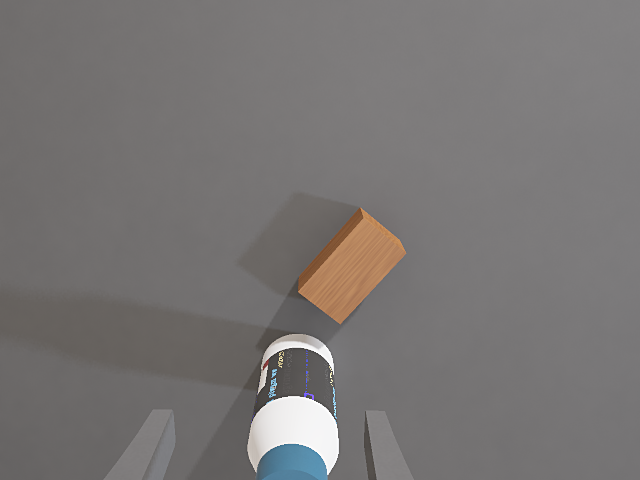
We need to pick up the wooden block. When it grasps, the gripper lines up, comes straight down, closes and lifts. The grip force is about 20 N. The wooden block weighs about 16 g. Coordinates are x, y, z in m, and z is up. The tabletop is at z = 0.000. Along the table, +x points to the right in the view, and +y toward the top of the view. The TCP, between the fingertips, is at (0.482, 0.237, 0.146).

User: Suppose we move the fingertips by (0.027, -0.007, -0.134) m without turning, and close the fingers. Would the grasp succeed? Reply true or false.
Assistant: true
